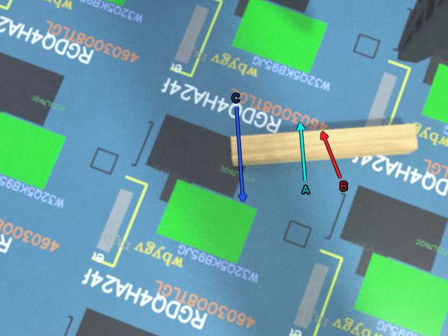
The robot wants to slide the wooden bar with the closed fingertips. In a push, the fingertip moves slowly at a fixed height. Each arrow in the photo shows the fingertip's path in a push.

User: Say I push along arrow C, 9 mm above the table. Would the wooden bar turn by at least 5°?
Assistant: Yes.
